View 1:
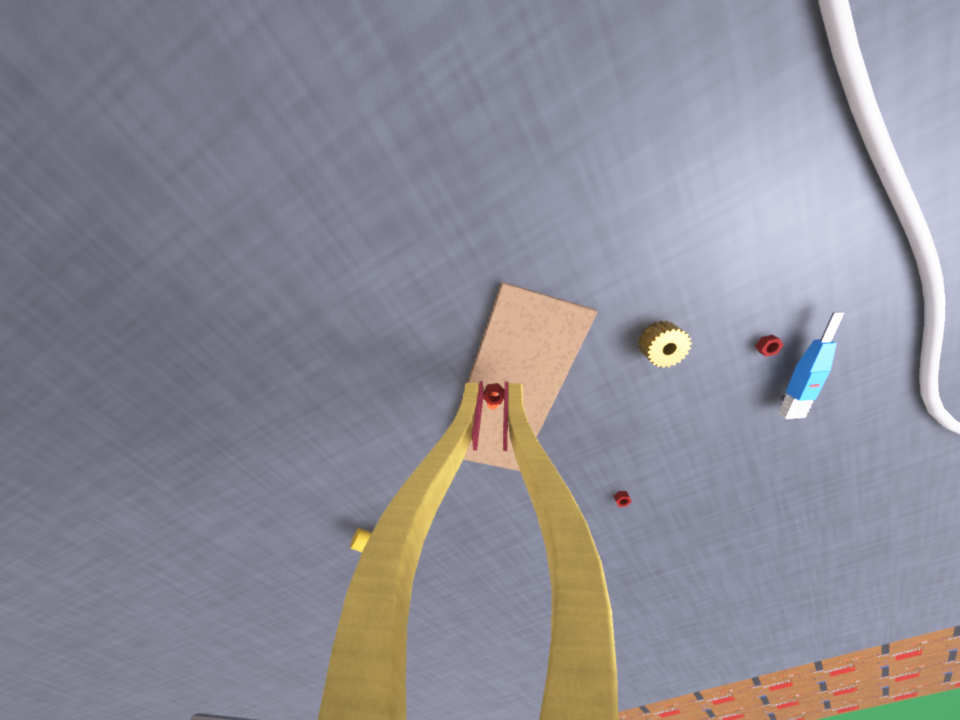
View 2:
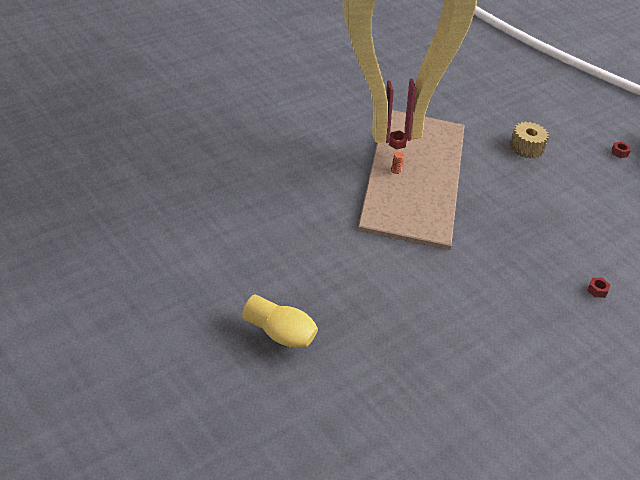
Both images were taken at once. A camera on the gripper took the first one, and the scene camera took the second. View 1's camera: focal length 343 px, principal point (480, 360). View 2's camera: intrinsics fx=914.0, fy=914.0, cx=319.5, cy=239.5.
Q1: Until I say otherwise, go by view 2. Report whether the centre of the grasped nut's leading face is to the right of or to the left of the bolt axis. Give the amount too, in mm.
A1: 2.3 mm left

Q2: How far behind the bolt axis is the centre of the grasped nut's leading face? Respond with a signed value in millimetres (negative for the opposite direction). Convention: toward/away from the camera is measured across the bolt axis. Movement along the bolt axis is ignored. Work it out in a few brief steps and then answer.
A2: View 2: leading end at (397, 143), bolt at (399, 154)
View 1: leading end at (494, 391), bolt at (492, 405)
Let g be the gap along the axis, d the offset away from view 2's camera, and s the offset to the right in view 2
s ≈ -2.3 mm
In view 2 it looks 6.0 mm out along the axis: 0.8 g + 0.6 d = 6.0
In view 1 it looks -6.9 mm out along the axis: 0.59 g - 0.74 d + 0.33 s = -6.9
Solving: g = 0.8 mm, d = 8.9 mm
Answer: 8.9

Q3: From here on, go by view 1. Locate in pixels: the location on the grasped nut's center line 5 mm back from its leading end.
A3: (493, 397)

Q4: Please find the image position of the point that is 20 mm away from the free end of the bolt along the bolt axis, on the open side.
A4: (495, 430)

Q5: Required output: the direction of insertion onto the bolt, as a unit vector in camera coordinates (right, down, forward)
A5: [-0.03, -0.47, 0.88]

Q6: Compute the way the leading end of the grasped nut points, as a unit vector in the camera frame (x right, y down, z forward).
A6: [0.08, -0.52, 0.85]

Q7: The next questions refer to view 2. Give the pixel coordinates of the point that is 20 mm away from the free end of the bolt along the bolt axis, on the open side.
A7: (405, 125)

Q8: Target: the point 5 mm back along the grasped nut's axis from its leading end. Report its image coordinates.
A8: (398, 136)

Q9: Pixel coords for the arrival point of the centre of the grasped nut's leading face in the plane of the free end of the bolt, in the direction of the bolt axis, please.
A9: (397, 144)

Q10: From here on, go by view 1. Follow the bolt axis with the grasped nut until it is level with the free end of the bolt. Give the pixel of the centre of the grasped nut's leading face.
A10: (494, 390)

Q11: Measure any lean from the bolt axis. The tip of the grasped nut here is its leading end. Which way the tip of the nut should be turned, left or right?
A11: It should be turned to the left.

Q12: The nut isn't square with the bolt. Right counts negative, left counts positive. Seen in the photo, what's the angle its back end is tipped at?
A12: 7°
